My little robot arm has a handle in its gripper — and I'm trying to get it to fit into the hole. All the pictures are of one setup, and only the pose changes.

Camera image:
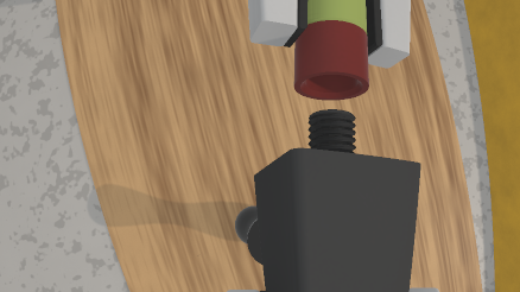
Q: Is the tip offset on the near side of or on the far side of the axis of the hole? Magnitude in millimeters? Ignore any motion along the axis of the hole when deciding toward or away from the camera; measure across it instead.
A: 0 mm
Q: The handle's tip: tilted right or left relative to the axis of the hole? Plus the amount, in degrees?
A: 0°
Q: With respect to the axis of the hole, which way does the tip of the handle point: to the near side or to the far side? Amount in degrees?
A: 0°
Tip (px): (331,116)
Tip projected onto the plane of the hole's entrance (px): (331,87)

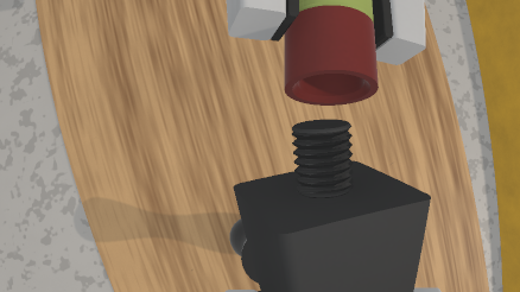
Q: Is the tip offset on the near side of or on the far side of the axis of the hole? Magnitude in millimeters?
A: 2 mm to the near side
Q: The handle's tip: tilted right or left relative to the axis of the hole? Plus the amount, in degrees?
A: 1° left
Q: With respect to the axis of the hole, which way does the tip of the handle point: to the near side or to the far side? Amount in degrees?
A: 29° to the near side
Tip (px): (321,124)
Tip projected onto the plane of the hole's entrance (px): (320,86)

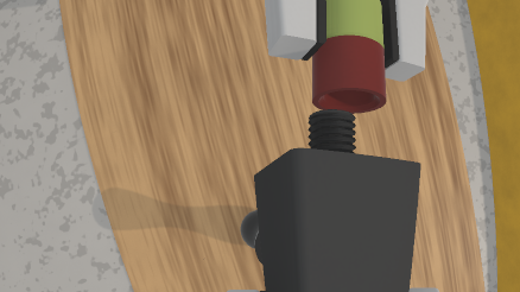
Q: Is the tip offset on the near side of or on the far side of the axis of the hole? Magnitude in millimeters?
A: 2 mm to the near side
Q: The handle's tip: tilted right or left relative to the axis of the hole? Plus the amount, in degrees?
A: 0°
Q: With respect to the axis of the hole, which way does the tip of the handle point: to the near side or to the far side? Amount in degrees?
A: 0°
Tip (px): (331,116)
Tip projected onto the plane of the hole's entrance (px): (331,99)

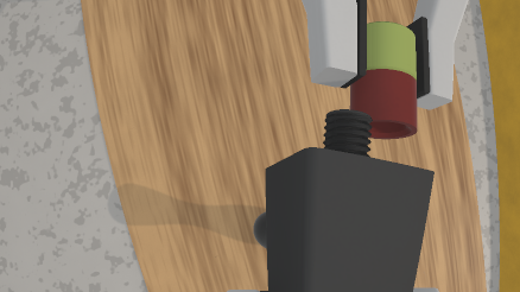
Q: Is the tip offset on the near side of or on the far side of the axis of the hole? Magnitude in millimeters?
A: 12 mm to the near side
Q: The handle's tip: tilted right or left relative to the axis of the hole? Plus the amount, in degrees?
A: 3° right
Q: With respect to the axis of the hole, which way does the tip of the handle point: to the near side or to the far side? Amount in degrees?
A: 0°
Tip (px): (348,116)
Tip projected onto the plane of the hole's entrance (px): (348,113)

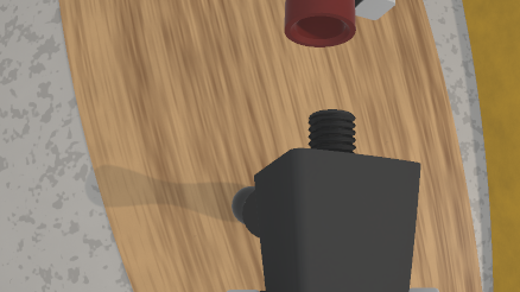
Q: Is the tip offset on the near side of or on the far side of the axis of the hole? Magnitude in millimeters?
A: 0 mm
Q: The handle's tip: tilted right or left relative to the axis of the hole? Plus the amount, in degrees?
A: 0°
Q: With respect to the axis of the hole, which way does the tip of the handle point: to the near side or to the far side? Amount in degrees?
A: 0°
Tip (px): (331,116)
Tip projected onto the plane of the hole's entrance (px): (331,30)

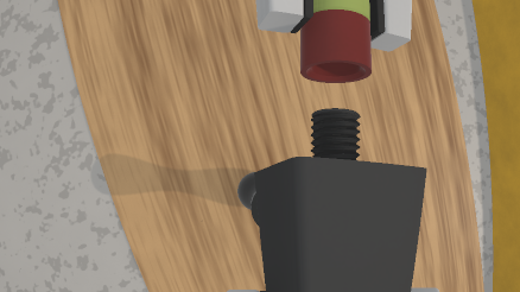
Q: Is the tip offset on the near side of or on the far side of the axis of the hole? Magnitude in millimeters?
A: 8 mm to the near side
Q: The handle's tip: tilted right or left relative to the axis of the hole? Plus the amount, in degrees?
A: 1° right
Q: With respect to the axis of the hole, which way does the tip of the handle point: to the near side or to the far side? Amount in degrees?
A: 0°
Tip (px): (335,114)
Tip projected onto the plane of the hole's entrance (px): (335,59)

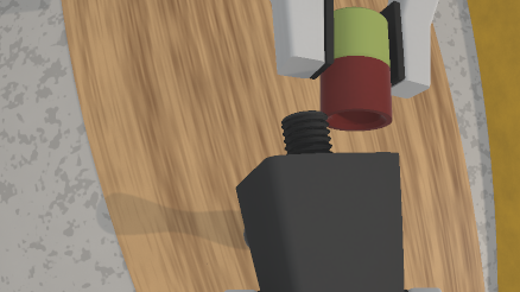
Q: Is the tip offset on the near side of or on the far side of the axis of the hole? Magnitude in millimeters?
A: 5 mm to the near side
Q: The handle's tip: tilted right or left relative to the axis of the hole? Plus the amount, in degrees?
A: 8° left
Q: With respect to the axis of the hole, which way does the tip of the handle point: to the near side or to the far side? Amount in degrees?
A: 1° to the near side
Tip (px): (304,118)
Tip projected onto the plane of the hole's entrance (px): (304,113)

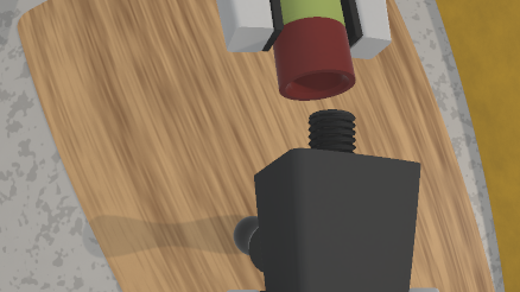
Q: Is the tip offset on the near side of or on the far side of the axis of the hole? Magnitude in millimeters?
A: 3 mm to the far side
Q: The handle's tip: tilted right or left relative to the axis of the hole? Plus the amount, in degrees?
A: 8° right
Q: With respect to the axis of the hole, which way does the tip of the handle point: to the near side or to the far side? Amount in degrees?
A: 1° to the far side
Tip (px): (331,116)
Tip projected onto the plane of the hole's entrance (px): (327,90)
